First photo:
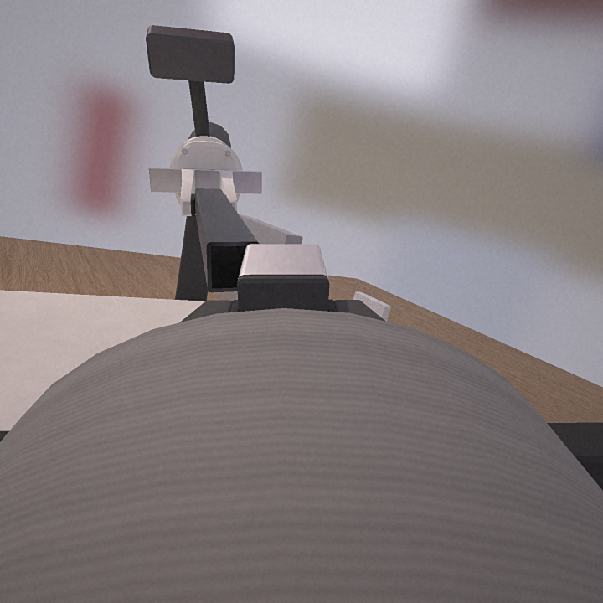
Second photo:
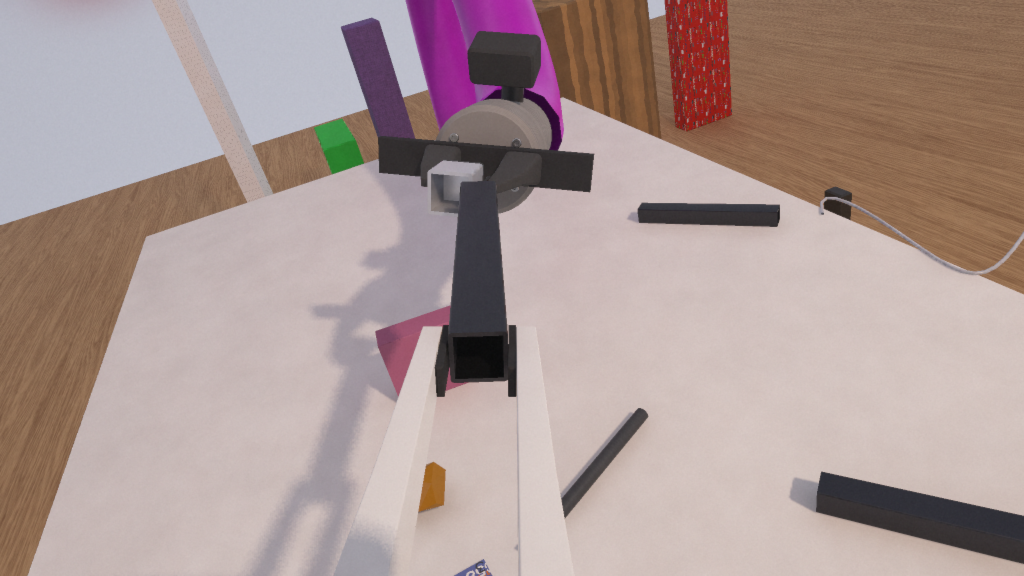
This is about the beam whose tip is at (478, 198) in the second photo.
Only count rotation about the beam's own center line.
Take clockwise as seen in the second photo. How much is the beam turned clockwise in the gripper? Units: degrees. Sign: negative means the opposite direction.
0
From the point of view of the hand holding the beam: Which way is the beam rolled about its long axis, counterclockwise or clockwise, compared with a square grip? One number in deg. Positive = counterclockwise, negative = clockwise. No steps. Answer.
0
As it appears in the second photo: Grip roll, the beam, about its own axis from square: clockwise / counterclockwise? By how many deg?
0°
